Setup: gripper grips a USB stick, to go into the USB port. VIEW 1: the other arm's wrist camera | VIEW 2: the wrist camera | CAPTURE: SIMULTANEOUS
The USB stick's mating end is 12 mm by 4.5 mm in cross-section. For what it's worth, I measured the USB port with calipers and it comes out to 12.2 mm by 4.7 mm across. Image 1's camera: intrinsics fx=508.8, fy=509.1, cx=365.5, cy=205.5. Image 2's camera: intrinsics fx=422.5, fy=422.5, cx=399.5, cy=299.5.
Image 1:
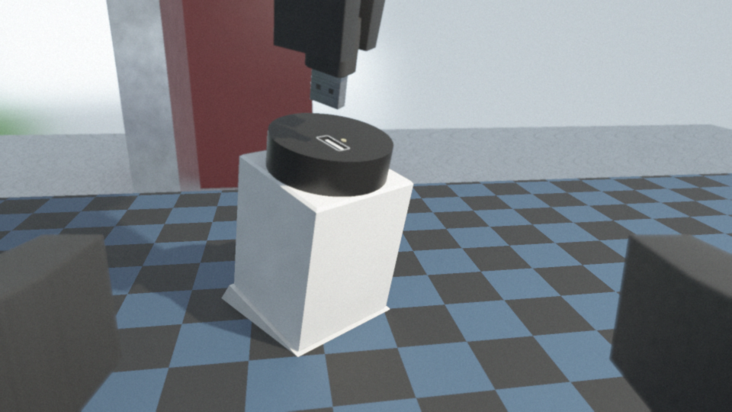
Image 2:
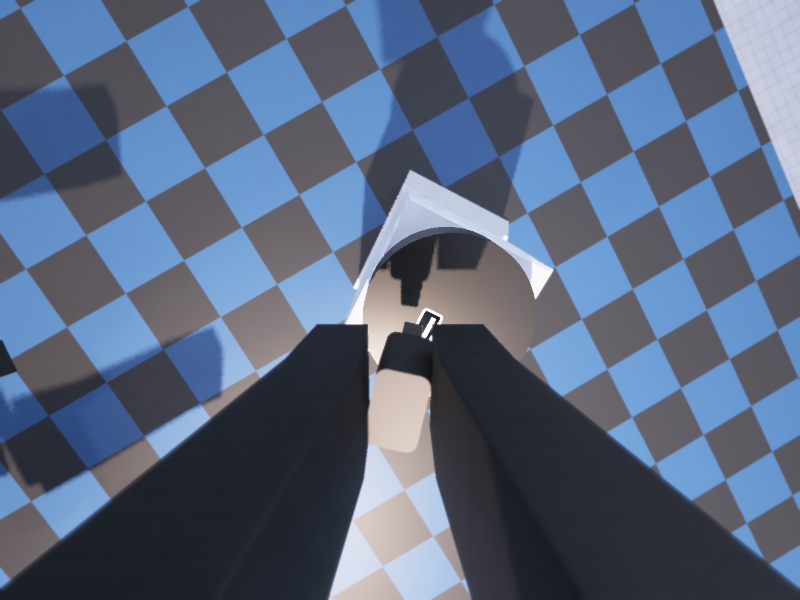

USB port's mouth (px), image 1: (332, 143)
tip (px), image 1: (327, 103)
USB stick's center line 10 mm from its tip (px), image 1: (329, 75)
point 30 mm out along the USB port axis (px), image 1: (344, 60)
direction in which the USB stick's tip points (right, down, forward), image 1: [-0.12, 0.82, 0.55]
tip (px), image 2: (409, 345)
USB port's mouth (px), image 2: (423, 332)
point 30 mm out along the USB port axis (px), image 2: (431, 384)
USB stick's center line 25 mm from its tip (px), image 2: (399, 399)
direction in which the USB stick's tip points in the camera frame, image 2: [0.10, -0.28, 0.95]
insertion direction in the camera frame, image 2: [0.00, -0.28, 0.96]
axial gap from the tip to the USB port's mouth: 15.5 mm
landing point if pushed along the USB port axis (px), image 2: (407, 324)
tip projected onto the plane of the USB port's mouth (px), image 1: (322, 144)
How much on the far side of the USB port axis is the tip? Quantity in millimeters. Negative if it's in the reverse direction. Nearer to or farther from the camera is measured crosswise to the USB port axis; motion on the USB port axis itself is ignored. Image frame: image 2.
-2.9
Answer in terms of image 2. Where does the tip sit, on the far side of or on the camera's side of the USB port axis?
camera's side
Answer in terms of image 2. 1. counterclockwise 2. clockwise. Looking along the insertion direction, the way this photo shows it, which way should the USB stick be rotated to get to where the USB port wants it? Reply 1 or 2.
2
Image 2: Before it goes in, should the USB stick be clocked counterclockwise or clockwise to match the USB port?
clockwise
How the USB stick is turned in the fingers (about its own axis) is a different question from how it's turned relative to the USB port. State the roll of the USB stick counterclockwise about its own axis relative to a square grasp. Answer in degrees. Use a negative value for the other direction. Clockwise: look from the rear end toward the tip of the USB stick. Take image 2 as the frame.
-11
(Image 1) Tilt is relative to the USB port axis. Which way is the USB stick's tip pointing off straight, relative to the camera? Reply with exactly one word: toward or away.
away
